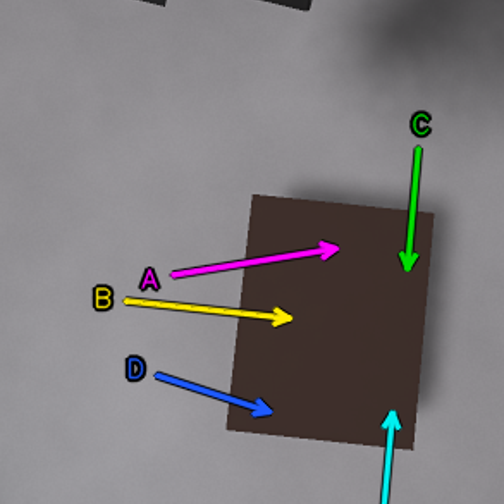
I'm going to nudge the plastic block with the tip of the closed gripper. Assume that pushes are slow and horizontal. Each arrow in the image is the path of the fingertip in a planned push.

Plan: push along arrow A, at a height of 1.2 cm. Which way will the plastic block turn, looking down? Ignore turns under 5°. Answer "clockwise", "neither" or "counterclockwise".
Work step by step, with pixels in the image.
The push goes from [173, 275] to [335, 248].
In the image, it goes mostly right.
The center of mass is at [327, 321].
The push's line passes above the center of mass.
Pushing right, above the center of mass, turns it clockwise.
Answer: clockwise
